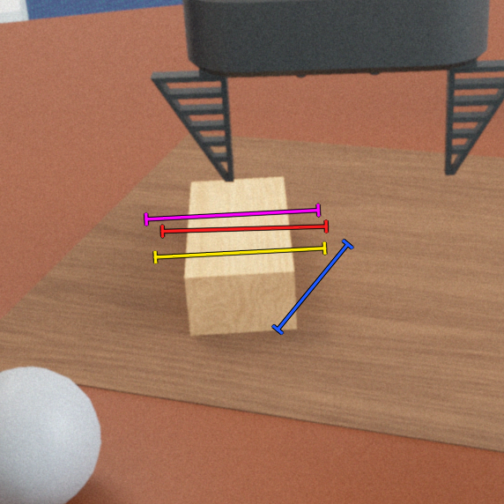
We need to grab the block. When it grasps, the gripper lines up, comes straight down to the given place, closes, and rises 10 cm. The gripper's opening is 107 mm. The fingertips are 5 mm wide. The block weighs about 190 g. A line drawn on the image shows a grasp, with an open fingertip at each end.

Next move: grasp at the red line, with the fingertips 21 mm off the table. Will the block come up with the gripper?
Yes.
